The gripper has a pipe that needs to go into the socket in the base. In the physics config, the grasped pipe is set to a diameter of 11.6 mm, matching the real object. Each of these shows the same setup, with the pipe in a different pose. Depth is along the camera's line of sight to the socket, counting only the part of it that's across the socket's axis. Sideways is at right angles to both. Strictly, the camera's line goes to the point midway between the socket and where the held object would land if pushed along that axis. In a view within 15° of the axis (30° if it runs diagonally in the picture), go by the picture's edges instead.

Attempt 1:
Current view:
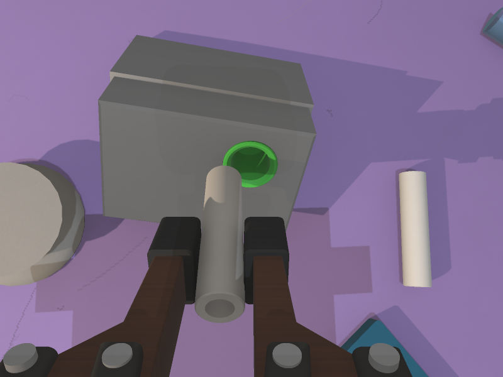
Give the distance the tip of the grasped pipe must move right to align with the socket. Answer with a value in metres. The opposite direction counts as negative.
0.009
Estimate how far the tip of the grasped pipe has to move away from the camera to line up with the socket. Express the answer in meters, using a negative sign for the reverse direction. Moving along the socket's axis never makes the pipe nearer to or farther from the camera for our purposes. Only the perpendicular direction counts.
0.000
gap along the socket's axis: 0.008 m

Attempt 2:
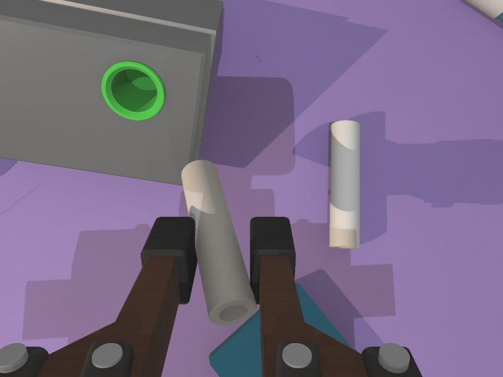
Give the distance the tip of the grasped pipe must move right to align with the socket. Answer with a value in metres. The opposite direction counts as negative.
-0.027
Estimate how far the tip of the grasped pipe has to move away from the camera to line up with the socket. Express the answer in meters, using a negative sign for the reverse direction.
-0.015
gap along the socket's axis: 0.007 m

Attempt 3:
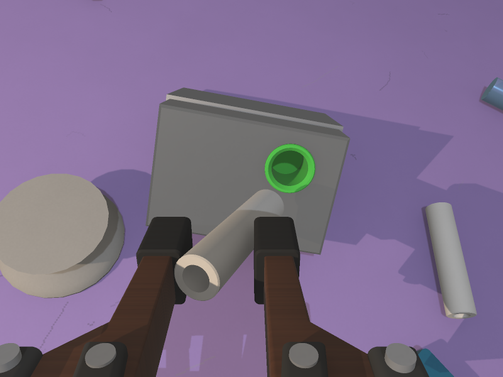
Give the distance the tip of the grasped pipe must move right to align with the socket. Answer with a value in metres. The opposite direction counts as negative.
0.011
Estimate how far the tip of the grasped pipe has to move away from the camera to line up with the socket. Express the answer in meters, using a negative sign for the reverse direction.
-0.005
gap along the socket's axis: 0.018 m

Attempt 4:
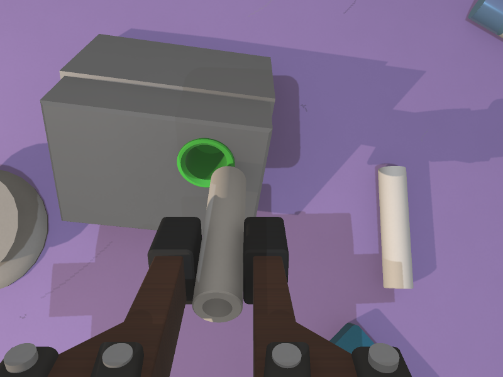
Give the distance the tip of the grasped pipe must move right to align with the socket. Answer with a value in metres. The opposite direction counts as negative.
-0.008
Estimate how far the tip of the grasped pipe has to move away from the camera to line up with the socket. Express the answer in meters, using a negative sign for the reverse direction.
-0.003
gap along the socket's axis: 0.002 m

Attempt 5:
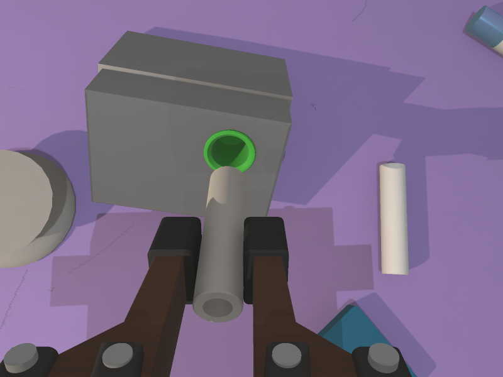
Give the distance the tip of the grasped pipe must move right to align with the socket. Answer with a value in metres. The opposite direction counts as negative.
0.000
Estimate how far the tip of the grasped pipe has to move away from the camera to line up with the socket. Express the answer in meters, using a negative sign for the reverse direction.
0.000
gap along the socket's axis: 0.017 m

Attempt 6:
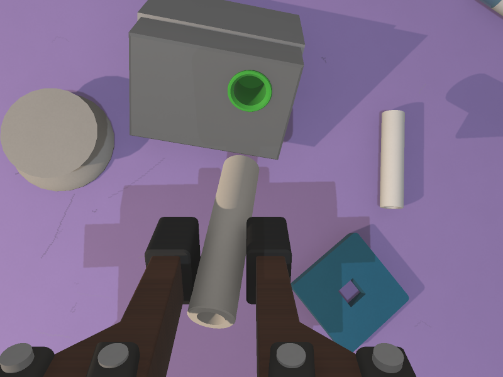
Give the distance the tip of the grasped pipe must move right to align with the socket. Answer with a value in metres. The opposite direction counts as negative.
0.001
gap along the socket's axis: 0.054 m

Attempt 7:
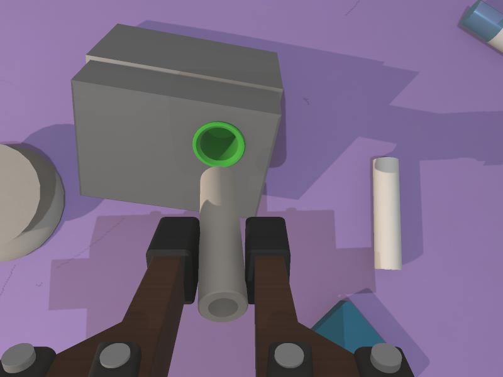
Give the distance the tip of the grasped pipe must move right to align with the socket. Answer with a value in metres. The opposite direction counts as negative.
-0.001
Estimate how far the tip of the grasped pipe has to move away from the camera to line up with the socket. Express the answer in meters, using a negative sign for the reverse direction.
-0.003
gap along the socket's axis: 0.017 m

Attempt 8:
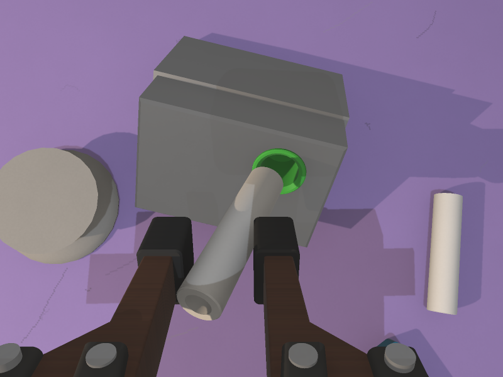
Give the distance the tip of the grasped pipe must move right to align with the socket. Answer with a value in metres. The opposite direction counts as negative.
0.004
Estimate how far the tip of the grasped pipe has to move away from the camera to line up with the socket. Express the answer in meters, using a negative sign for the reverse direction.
0.003
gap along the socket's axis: 0.010 m
